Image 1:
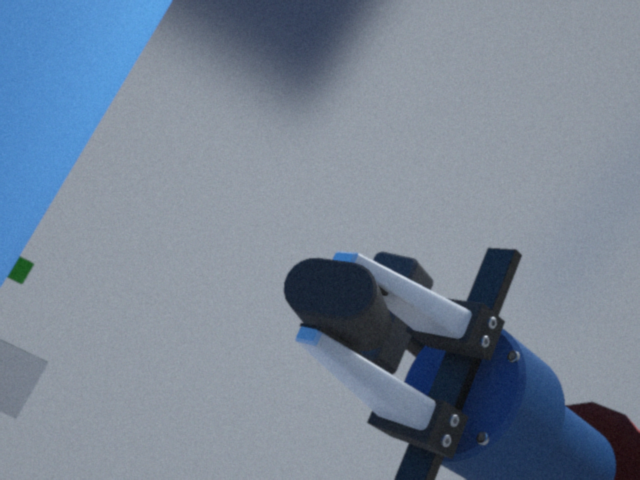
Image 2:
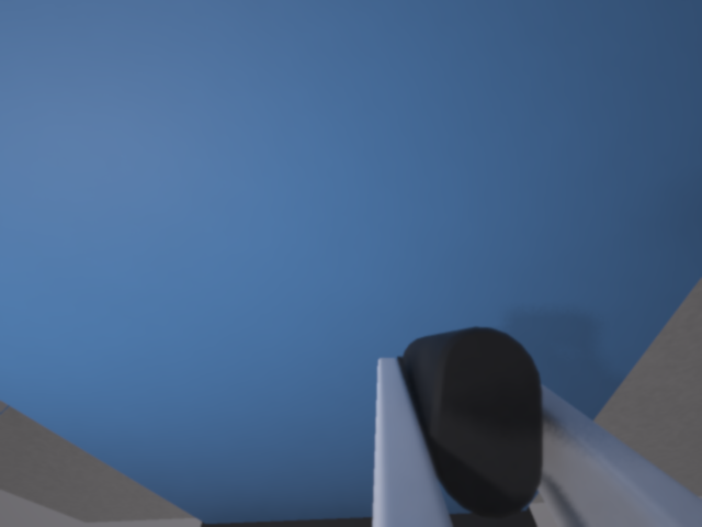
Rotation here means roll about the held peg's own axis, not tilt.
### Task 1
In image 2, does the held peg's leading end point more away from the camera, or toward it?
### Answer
Away

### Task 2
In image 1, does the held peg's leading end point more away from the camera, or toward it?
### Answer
Toward

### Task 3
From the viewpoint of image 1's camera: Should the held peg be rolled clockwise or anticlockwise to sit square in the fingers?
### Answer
Clockwise

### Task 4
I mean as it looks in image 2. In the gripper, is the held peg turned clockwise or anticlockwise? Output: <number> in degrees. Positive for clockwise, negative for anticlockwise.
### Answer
12.1
